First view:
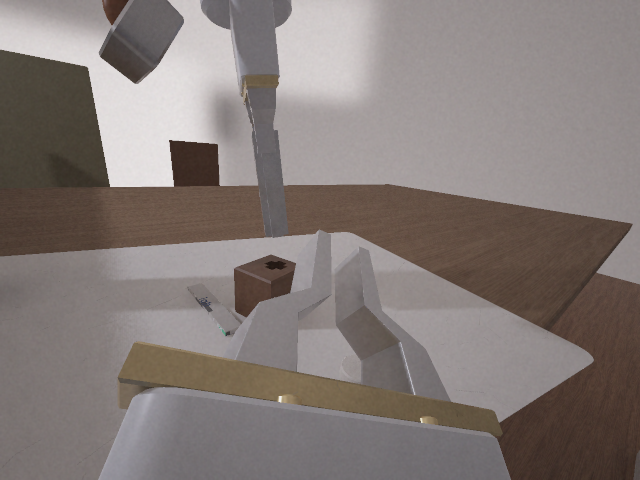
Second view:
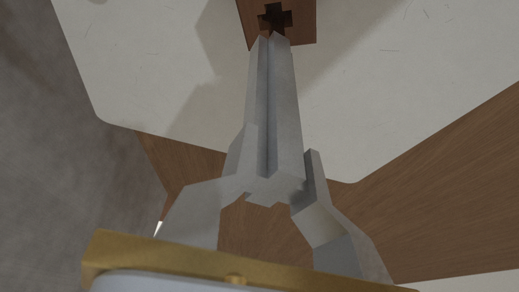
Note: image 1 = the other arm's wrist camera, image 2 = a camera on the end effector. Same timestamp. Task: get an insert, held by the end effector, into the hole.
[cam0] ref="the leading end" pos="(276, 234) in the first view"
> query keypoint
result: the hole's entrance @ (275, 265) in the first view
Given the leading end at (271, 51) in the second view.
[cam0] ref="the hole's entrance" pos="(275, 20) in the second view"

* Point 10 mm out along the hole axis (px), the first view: (276, 256)
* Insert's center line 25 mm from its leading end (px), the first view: (273, 209)
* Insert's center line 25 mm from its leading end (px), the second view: (271, 75)
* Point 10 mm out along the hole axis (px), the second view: (274, 29)
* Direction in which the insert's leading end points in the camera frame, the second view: [0.02, -0.76, 0.65]
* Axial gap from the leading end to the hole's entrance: 34 mm
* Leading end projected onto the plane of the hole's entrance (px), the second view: (275, 21)
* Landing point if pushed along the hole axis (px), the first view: (275, 265)
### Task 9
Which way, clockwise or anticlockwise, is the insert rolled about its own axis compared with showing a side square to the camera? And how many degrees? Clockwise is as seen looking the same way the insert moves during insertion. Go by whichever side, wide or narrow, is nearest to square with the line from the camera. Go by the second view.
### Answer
Clockwise, 32 deg
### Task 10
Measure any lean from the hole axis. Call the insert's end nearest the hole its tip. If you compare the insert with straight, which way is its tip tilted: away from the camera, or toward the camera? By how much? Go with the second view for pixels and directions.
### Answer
Away from the camera, 7 degrees
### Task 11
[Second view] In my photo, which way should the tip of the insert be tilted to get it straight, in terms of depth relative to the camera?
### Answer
Toward the camera
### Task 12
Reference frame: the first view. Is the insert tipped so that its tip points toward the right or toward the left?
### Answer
Its tip points toward the right.
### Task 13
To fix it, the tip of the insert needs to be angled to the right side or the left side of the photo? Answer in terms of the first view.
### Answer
It needs to be angled to the left side.
